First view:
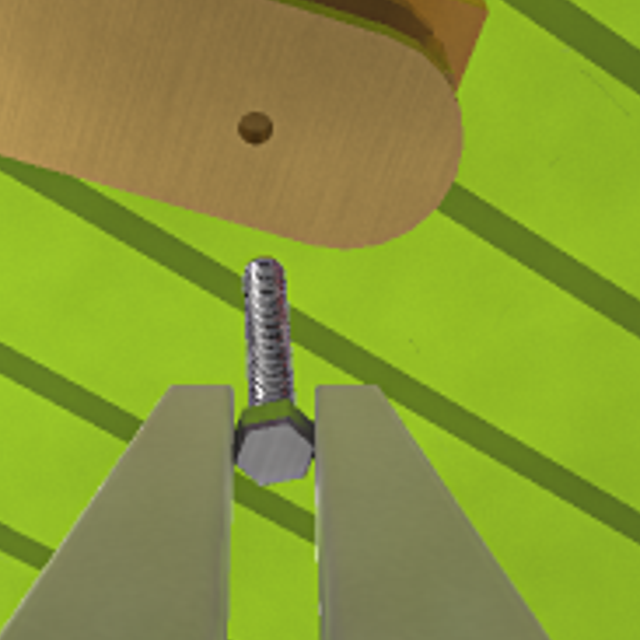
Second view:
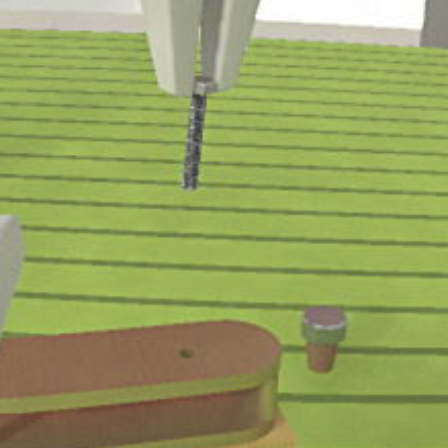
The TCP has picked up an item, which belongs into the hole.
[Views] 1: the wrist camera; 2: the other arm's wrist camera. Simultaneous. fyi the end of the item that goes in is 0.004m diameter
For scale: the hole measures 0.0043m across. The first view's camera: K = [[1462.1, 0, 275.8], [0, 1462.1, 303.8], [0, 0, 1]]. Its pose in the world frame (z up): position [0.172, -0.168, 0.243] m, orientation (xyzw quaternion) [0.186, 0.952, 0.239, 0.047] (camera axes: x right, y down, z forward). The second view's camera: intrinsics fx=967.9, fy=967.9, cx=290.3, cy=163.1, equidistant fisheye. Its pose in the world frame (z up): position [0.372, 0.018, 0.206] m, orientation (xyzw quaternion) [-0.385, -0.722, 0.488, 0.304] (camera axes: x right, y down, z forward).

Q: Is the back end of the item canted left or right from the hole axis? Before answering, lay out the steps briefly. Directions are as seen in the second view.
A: Tip at (189, 188)
20 mm back along its center line: (197, 109)
If it were straight, that would be at (191, 108)
The difference has a component of 5.9 px right
At about 4.27 px/mm, that's 5.9 / 4.27 = 1.4 mm
Its back end leans asin(1.4 / 20) = 4° that way, so its tip points left
=> Right

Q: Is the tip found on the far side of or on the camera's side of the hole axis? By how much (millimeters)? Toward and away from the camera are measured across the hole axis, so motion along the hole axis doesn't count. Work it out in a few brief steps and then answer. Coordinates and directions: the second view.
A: The second view: tip at (189, 188), hole at (186, 353)
The first view: tip at (264, 273), hole at (255, 128)
Let g be the gap along the axis, d the offset away from the second view's camera, and s the offset to the right in the second view
s ≈ -0.3 mm
In the second view it looks 39.6 mm out along the axis: 0.85 g + 0.52 d = 39.6
In the first view it looks 13.5 mm out along the axis: 0.36 g - 0.81 d + 0.46 s = 13.5
Solving: g = 44.7 mm, d = 3.0 mm
=> Far side, 3.0 mm

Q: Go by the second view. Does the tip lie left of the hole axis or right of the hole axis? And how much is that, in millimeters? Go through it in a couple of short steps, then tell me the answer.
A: Tip at (189, 188), hole at (186, 353)
Gap along the axis ≈ 44.5 mm
Pushed straight in, it lands at (185, 347)
Its miss has a component of 1.1 px left
Scale that way ≈ 3.87 px/mm
Offset = 1.1 / 3.87 = 0.3 mm
=> Left, 0.3 mm
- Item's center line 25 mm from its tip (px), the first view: (273, 435)
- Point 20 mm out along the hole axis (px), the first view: (253, 195)
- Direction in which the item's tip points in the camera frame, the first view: [-0.04, -0.53, 0.85]
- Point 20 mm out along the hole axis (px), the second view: (188, 284)
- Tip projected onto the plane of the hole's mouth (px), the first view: (267, 106)
